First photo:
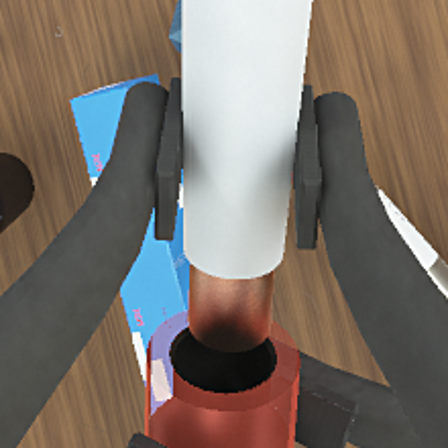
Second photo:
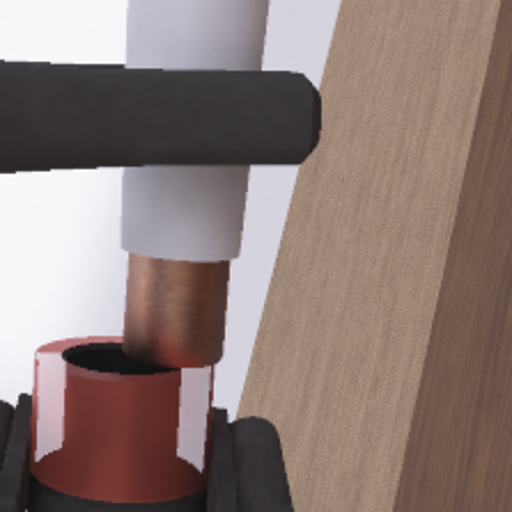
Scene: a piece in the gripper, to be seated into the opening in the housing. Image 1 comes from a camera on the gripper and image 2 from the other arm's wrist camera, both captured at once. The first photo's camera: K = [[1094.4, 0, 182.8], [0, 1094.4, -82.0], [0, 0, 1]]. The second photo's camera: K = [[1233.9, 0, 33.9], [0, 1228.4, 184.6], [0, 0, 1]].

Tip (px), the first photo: (229, 325)
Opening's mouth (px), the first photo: (223, 354)
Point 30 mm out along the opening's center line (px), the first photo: (232, 152)
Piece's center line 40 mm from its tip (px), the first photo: (243, 55)
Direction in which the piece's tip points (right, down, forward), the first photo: [-0.03, 0.96, 0.29]
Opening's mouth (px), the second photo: (124, 357)
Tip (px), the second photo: (172, 355)
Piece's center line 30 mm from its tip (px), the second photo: (191, 89)
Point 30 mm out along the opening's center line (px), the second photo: (137, 90)
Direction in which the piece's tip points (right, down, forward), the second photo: [-0.06, 0.99, 0.12]
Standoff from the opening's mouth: 0.2 mm
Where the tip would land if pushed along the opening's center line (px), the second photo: (171, 357)
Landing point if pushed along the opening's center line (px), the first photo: (229, 327)

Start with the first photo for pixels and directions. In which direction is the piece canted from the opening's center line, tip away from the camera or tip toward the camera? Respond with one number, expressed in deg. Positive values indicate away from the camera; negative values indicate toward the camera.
-1

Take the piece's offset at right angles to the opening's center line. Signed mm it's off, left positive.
-0.6 mm

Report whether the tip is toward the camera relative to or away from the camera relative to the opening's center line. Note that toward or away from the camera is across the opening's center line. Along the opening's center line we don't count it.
Away

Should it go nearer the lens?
Yes
